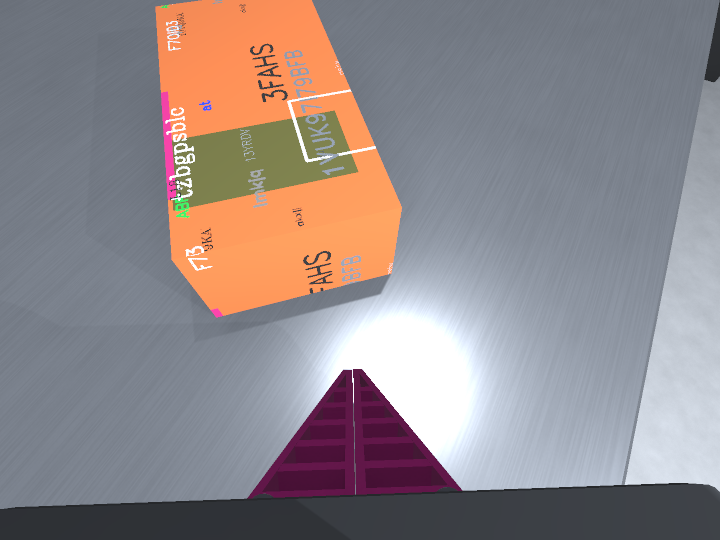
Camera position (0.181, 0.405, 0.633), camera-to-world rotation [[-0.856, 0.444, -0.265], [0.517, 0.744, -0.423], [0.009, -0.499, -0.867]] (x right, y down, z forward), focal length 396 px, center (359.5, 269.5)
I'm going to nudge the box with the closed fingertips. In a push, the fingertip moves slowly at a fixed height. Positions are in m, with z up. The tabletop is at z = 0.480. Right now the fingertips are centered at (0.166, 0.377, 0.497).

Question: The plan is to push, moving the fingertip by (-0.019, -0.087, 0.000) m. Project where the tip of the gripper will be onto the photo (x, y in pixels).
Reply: (290, 196)

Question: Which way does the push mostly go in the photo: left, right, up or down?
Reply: up

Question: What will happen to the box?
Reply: It slides along with almost no turn.

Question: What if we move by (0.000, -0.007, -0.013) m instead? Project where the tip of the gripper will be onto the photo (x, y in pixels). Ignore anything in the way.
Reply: (343, 381)

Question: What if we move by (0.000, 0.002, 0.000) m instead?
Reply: (356, 394)
